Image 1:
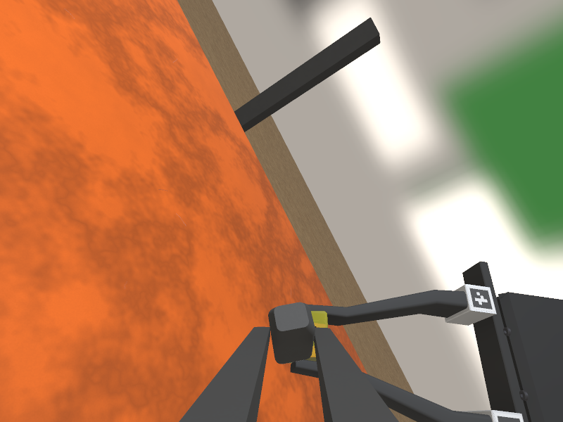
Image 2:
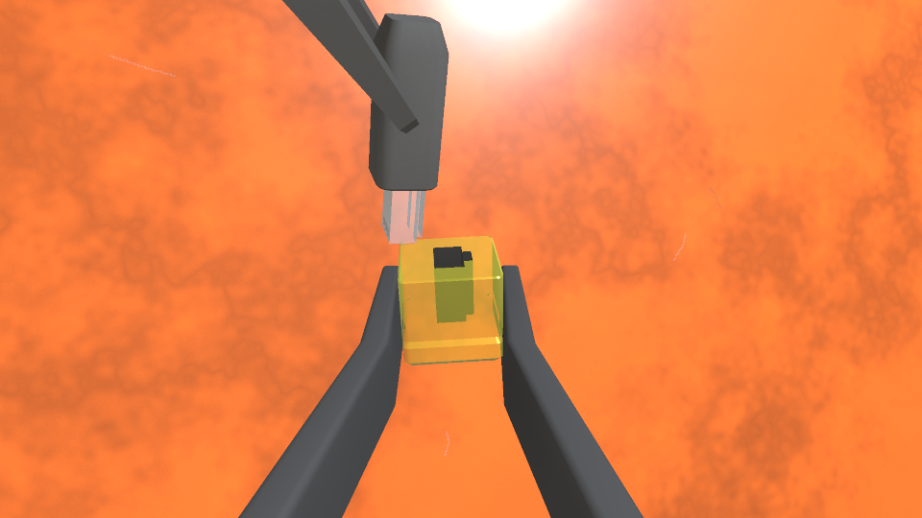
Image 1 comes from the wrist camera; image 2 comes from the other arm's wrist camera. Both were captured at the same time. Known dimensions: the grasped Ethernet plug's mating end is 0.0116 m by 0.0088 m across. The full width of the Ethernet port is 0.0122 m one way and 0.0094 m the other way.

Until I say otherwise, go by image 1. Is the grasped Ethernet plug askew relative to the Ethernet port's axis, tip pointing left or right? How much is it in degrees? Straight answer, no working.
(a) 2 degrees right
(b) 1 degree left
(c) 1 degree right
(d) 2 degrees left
d
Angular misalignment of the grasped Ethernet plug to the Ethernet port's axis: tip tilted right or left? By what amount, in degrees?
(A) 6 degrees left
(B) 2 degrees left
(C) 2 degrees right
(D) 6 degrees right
B
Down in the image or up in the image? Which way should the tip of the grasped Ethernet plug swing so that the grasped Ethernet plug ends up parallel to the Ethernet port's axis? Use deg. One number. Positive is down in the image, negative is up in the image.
-7
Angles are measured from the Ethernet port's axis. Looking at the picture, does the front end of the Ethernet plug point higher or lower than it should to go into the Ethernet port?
lower
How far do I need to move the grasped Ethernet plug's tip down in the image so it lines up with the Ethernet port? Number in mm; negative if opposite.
-12.0
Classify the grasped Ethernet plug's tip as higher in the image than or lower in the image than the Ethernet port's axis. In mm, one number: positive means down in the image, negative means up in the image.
+12.0
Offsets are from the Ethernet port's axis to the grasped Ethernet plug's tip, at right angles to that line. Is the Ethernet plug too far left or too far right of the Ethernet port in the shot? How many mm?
Left, 7.4 mm
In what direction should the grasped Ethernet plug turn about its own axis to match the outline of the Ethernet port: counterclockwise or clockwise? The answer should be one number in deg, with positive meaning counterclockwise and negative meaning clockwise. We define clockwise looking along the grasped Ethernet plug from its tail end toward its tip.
-12
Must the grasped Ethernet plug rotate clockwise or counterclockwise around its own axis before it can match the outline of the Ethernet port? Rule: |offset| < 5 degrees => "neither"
Clockwise
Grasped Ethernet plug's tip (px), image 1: x=291, y=355
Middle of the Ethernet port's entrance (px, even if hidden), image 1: x=305, y=333
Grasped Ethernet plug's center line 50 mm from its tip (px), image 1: x=291, y=318
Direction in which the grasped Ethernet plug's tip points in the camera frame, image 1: [0.03, 0.63, 0.77]
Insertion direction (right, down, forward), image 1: [0.06, 0.53, 0.85]
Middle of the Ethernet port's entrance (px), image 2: x=448, y=257
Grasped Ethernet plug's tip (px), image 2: x=398, y=234
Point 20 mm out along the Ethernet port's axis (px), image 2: x=445, y=179
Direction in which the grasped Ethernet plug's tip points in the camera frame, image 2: [-0.10, 0.89, 0.44]
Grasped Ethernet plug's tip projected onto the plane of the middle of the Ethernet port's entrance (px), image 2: x=399, y=247
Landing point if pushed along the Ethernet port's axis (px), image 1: x=292, y=356
